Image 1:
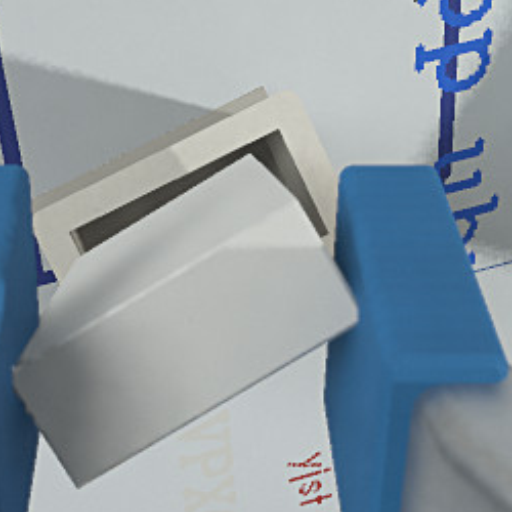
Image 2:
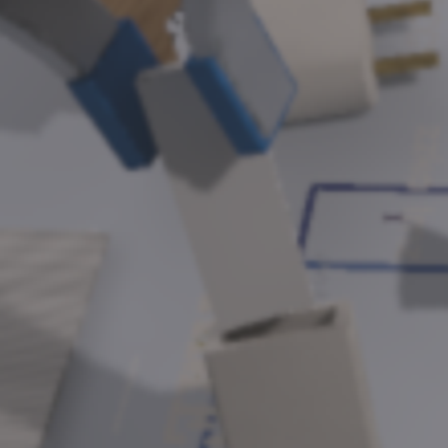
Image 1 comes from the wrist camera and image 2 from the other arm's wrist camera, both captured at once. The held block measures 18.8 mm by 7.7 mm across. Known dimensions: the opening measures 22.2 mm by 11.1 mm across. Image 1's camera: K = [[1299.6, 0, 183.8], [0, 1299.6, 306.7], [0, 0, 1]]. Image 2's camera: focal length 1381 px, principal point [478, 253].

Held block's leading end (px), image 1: [184, 241]
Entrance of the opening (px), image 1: [199, 232]
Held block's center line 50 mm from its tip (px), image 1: [184, 346]
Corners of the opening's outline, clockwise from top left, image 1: [68, 231], [278, 128], [329, 233], [120, 336]
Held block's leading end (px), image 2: [266, 312]
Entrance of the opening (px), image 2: [278, 324]
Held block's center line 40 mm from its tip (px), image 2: [204, 116]
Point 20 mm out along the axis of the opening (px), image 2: [256, 226]
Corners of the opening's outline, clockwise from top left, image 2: [224, 325], [335, 305], [334, 323], [218, 345]
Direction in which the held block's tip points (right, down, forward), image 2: [0.23, 0.91, 0.35]
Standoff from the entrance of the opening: 2.9 mm
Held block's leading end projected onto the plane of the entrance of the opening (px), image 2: [270, 326]
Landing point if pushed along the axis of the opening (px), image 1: [183, 240]
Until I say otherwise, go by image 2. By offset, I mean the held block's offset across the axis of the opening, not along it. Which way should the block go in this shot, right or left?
It should go right.
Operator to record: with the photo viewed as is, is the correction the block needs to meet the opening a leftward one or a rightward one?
Rightward
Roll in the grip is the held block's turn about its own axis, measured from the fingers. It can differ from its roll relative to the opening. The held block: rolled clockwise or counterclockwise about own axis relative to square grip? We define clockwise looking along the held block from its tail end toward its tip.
Counterclockwise
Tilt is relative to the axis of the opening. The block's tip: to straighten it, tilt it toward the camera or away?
Toward, by 3°.
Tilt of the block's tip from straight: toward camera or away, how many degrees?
Away, 3°
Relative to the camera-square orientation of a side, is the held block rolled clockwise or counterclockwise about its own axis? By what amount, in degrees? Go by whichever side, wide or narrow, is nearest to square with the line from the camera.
Clockwise, 4°
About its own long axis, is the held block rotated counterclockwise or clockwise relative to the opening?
Counterclockwise
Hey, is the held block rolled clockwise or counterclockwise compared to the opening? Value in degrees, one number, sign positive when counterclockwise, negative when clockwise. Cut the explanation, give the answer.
+5
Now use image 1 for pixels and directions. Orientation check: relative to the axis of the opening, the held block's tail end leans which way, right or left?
Left
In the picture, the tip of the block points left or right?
right
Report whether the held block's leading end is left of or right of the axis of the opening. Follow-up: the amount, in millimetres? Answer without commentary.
Left, 1.5 mm
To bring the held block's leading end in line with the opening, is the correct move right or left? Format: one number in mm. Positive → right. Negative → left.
+1.5
